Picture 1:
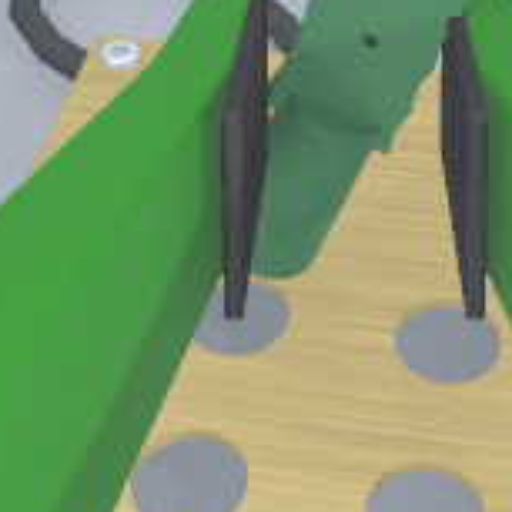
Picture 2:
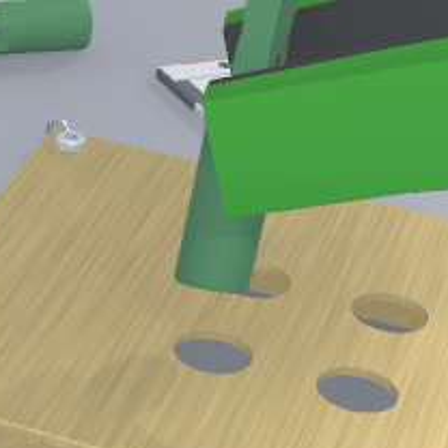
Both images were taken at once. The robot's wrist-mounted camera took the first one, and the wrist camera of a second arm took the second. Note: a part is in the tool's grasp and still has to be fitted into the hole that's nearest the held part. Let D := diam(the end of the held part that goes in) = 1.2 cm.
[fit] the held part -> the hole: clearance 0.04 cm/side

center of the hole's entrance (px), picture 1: (237, 313)
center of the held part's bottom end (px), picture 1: (267, 241)
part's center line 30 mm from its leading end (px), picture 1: (357, 60)
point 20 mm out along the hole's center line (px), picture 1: (230, 193)
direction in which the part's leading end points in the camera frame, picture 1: [-0.36, 0.78, 0.51]
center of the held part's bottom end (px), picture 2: (210, 285)
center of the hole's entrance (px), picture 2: (213, 351)
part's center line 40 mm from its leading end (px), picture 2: (268, 21)
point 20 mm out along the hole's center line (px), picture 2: (236, 241)
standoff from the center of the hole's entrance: 9.7 mm
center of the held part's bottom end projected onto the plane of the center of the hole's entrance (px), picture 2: (199, 337)
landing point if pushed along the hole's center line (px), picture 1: (270, 297)

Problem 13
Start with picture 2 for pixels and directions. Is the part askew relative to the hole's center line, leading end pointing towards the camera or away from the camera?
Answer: towards

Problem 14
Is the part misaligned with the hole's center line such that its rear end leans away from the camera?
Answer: yes

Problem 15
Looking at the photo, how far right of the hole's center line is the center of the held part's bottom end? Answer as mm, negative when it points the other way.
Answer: -2.5

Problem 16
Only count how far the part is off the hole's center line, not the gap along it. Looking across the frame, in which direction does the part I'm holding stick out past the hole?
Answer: To the left.

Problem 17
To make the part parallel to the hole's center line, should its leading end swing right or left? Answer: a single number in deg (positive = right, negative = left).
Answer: 1

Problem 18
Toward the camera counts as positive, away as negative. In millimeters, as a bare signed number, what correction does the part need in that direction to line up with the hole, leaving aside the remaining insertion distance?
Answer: 3.8

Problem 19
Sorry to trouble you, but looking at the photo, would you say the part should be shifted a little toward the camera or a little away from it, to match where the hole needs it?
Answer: toward
